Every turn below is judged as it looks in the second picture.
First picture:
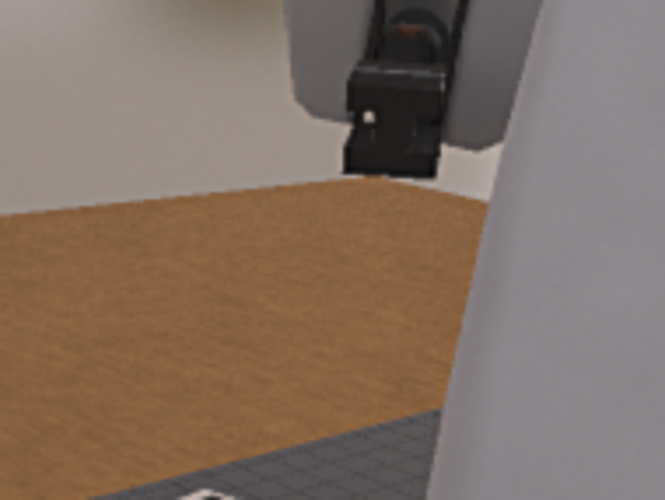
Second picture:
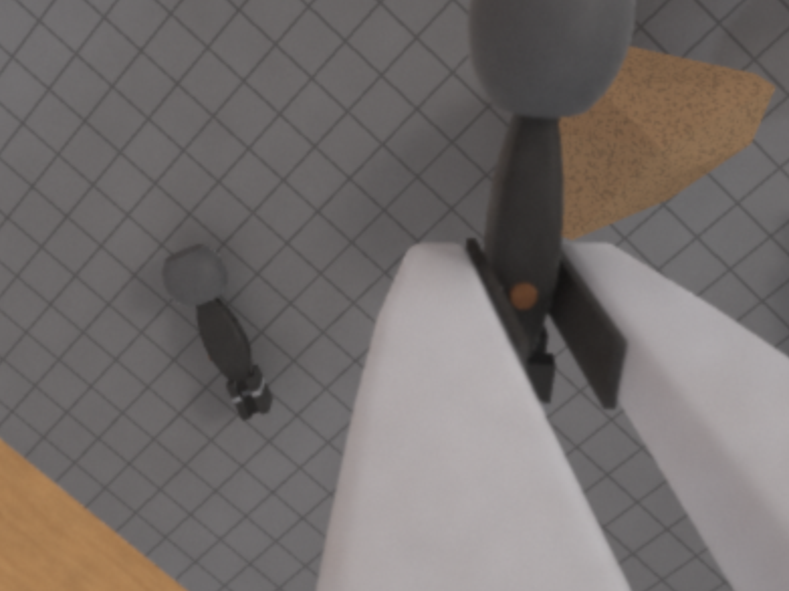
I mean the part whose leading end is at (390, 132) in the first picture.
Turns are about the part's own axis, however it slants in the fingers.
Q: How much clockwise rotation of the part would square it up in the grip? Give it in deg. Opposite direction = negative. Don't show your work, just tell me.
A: -8
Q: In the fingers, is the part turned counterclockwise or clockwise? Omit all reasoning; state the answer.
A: Clockwise
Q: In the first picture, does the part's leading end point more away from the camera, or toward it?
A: Toward
